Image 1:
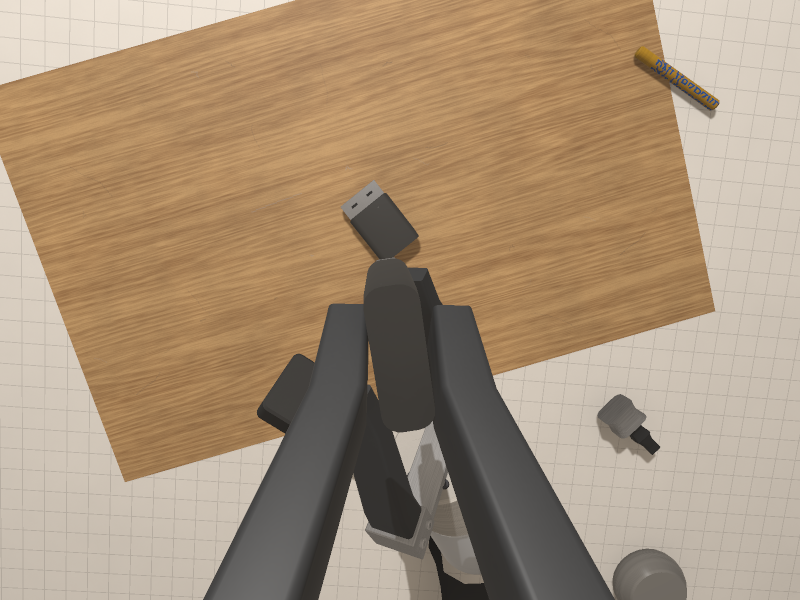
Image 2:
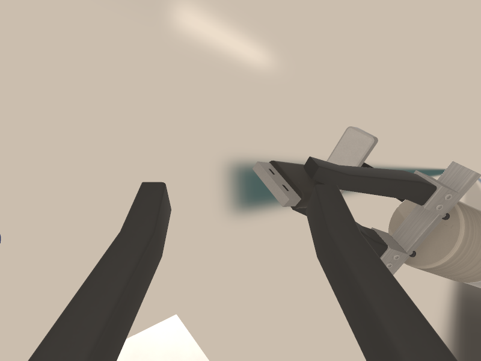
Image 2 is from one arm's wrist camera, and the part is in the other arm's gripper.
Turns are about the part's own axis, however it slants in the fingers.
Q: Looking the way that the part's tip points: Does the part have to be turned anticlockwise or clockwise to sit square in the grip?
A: Clockwise
